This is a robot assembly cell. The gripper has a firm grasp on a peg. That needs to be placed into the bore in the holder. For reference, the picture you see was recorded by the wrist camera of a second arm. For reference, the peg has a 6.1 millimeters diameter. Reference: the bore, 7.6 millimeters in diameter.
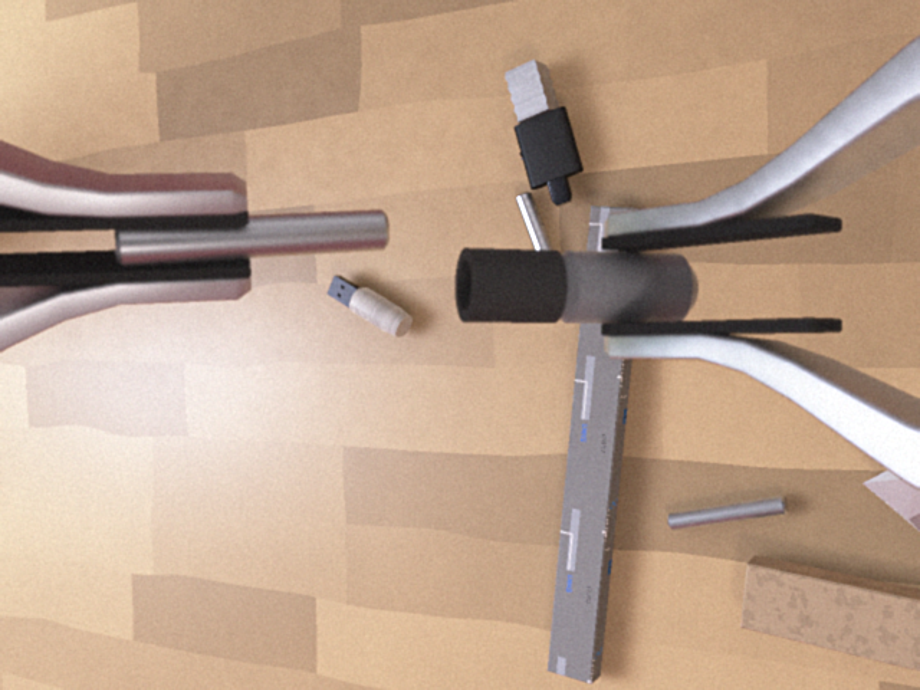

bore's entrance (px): x=464, y=285
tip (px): x=385, y=229
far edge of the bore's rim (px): x=457, y=284
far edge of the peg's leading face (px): x=382, y=230
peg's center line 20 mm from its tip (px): x=248, y=236
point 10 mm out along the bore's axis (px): x=397, y=284
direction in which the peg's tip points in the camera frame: [0.95, -0.08, 0.29]
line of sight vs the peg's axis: 76.7 degrees
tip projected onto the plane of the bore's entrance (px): x=456, y=232
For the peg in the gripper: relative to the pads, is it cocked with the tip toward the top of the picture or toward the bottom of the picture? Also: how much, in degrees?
down, 0.9 degrees
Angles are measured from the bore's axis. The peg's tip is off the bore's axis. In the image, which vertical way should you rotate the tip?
Down
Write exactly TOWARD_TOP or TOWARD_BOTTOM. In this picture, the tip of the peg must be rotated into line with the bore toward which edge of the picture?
TOWARD_BOTTOM
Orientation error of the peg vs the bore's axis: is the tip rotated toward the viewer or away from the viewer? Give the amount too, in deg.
away, 2.1 degrees
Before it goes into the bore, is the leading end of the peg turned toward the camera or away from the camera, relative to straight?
away
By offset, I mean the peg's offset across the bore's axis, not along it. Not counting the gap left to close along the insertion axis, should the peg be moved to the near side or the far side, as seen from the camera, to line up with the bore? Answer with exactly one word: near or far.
near
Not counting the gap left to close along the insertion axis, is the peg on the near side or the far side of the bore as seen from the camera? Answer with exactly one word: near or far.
far
